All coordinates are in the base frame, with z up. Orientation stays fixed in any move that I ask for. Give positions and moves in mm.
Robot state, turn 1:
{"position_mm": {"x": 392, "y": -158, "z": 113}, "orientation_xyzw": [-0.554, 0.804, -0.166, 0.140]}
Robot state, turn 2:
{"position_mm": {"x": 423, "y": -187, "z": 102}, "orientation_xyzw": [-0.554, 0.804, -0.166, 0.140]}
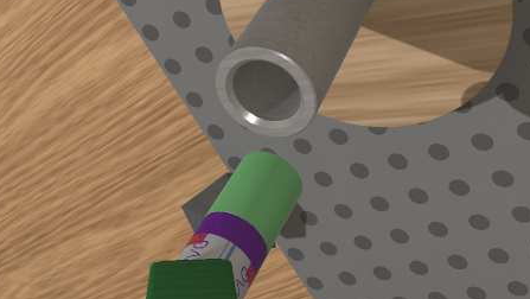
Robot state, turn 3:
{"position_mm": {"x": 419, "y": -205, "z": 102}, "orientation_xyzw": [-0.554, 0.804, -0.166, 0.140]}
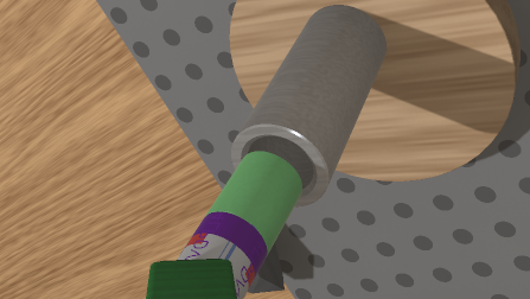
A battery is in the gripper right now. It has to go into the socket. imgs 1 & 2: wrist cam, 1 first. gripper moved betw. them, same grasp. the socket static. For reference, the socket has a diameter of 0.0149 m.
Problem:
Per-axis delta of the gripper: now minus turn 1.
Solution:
{"x": 27, "y": -47, "z": -11}
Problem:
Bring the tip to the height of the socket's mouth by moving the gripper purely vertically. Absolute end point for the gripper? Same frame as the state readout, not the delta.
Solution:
{"x": 419, "y": -205, "z": 100}
